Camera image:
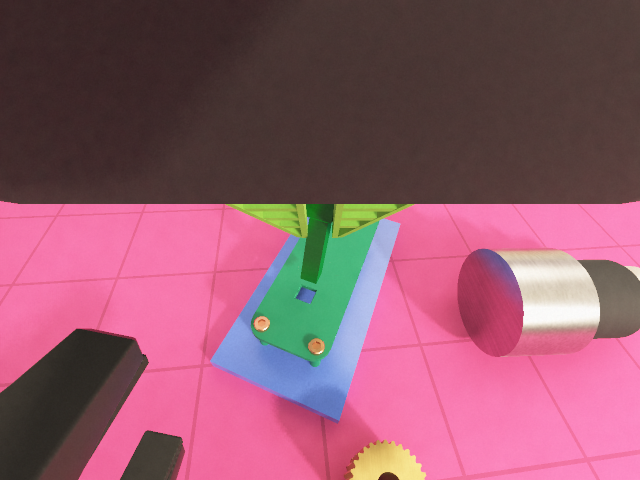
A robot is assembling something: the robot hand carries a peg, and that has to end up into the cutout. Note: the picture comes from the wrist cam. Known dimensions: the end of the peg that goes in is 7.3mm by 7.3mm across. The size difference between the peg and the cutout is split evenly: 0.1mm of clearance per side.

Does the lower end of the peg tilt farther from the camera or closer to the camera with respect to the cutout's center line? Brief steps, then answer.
If it were straight, the peg would be seen about 34° from end-on
It's seen about 47° from end-on
Its top leans 47 - 34 = 13° farther from the camera, so its lower end points closer to the camera
So: Closer
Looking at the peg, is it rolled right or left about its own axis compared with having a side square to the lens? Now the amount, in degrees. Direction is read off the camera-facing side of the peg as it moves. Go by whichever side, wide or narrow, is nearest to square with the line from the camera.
Left, 13 degrees
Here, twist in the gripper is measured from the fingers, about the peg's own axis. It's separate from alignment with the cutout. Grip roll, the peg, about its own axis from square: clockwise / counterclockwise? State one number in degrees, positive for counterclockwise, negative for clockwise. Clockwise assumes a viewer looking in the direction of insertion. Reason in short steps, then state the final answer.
Across its lower end, its midline runs from (303, 273) to (318, 278)
Square in the fingers, that would run from (302, 275) to (319, 276)
So it's rolled about 19° clockwise
So: -19
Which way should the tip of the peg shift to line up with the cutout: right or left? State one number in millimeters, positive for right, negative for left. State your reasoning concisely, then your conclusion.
Lower end at (311, 276), cutout at (305, 293)
Gap along the axis ≈ 9.1 mm
Pushed straight in, it lands at (310, 287)
Its miss has a component of 4.6 px right
Scale that way ≈ 2.2 px/mm
Offset = 4.6 / 2.2 = 2.1 mm
So: -2.1
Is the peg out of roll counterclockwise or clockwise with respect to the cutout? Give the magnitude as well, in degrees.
Counterclockwise, 2 degrees
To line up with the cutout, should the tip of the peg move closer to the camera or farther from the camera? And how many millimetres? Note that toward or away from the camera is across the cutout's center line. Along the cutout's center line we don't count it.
Closer, 3.6 mm
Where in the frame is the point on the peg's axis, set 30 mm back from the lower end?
(321, 218)
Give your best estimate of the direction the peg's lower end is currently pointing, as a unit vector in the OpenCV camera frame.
[-0.15, 0.80, 0.58]
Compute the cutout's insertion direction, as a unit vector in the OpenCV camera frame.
[-0.05, 0.66, 0.75]
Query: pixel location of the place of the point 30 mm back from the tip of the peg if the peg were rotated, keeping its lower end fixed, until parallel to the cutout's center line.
(313, 229)
